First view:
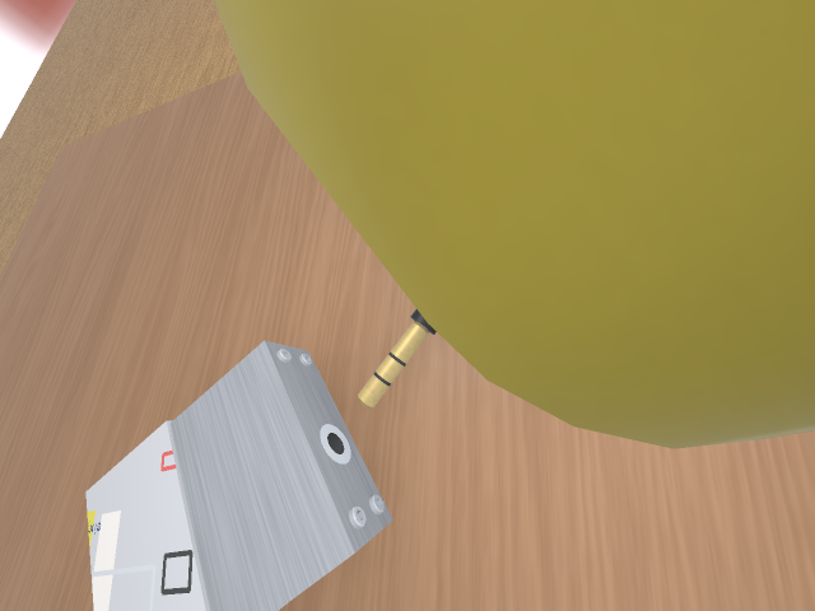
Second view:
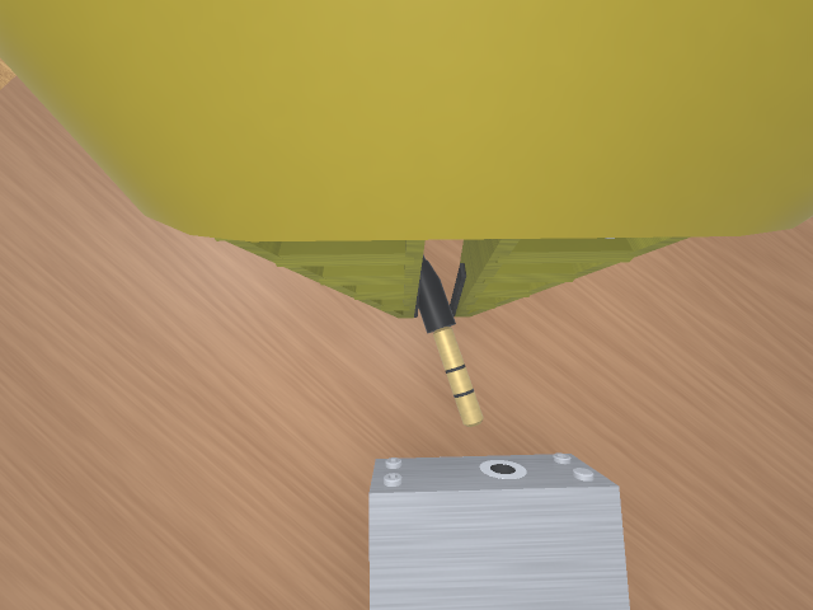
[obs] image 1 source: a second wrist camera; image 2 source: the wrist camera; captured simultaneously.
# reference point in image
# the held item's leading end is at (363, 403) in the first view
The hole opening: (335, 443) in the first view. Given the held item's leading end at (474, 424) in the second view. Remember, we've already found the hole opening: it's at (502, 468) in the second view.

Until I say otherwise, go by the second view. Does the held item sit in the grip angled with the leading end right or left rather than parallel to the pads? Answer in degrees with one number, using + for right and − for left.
+17
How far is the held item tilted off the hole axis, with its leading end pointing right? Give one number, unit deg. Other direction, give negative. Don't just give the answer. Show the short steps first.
Leading end at (474, 424)
50 mm back along its center line: (421, 270)
If it were straight, that would be at (467, 260)
The difference has a component of 46.5 px left
At about 3.12 px/mm, that's 46.5 / 3.12 = 14.9 mm
Its tail end leans asin(14.9 / 50) = 17° that way, so its leading end points right
Final answer: +17
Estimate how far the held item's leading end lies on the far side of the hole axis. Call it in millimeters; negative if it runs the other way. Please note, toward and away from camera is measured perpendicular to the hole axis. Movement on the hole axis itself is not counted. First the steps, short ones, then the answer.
The second view: leading end at (474, 424), hole at (502, 468)
The first view: leading end at (363, 403), hole at (335, 443)
Let g be the gap along the axis, d the offset away from the second view's camera, and s the offset to the right in the second view
s ≈ -7.3 mm
In the second view it looks 11.1 mm out along the axis: 0.93 g + 0.37 d + 0.01 s = 11.1
In the first view it looks -4.1 mm across the axis (down is positive): 0.5 d + 0.86 s = -4.1
Solving: g = 10.3 mm, d = 4.4 mm
Final answer: +4.4
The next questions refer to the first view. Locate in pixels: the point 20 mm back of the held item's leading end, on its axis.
(403, 351)
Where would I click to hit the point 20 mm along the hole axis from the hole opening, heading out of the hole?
(389, 400)
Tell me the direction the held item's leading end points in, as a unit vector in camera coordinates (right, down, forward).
[-0.60, 0.79, -0.10]
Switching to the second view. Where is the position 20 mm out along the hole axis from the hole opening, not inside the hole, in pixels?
(498, 394)
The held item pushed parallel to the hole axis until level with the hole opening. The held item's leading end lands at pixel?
(475, 460)
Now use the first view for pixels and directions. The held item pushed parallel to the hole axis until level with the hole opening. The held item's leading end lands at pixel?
(339, 423)
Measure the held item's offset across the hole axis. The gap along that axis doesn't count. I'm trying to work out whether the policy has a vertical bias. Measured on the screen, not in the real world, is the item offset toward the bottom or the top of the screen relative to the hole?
Top
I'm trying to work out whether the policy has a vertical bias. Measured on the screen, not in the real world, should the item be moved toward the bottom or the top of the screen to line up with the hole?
Bottom
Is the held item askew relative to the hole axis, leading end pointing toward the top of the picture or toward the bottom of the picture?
down
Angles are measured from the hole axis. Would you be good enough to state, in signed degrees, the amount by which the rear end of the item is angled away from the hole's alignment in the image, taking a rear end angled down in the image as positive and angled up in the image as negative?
-15°
